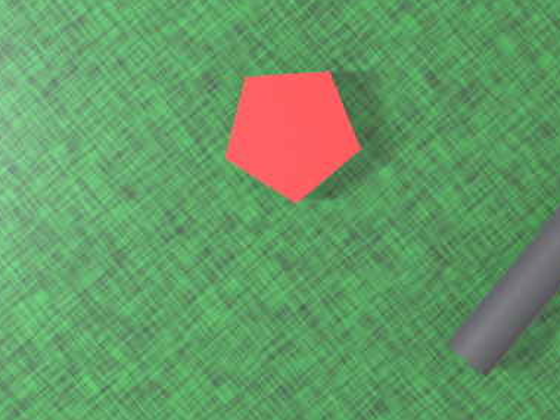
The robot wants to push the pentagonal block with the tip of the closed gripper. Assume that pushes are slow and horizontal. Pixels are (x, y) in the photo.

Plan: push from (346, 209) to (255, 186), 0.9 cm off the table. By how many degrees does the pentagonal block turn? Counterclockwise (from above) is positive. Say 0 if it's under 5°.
-36
